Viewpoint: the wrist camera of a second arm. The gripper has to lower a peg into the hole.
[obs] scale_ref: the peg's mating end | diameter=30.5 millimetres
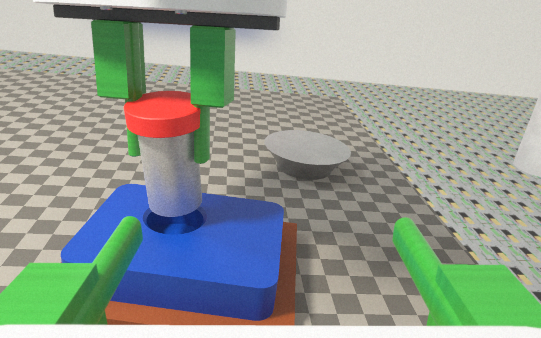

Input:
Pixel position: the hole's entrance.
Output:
(175, 216)
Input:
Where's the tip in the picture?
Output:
(175, 201)
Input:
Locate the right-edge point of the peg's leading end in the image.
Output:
(202, 198)
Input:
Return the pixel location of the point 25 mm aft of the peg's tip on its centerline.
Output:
(171, 163)
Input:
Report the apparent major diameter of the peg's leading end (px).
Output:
54 px
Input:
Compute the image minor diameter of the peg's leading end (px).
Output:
29 px
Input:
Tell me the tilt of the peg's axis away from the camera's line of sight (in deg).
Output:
55.8 deg
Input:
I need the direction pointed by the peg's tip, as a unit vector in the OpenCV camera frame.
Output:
[-0.02, 0.86, 0.50]
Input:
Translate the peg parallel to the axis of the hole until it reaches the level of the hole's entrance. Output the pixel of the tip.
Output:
(175, 216)
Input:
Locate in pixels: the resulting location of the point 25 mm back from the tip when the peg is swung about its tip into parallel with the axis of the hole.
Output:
(176, 162)
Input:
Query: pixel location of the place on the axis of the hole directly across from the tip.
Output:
(175, 200)
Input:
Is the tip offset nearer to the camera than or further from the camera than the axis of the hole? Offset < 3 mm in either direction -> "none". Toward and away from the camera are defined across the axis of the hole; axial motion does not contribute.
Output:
none
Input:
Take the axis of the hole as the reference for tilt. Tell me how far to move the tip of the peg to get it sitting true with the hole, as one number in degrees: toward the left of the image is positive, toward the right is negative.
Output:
5.7°
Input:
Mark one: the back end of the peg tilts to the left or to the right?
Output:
left
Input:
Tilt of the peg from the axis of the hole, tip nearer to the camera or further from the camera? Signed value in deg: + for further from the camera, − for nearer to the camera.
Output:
+3.3
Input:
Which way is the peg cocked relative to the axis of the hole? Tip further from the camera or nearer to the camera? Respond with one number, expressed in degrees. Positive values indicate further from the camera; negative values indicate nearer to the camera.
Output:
+3.3
